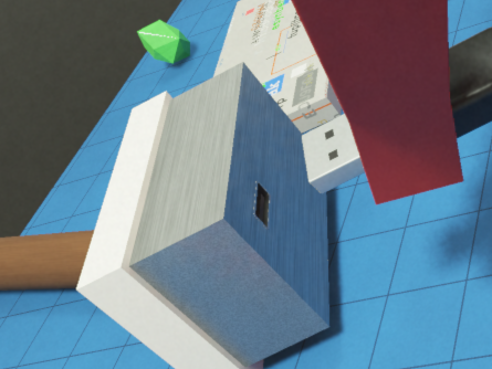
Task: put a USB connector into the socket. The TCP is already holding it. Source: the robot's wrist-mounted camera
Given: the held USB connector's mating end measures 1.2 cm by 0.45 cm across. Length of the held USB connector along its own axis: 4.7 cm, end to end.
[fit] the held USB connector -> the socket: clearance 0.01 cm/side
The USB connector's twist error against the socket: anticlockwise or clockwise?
The twist error is anticlockwise.
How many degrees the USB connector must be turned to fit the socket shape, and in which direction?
12° clockwise
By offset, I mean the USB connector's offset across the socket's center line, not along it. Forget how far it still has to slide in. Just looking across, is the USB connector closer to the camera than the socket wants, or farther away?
closer
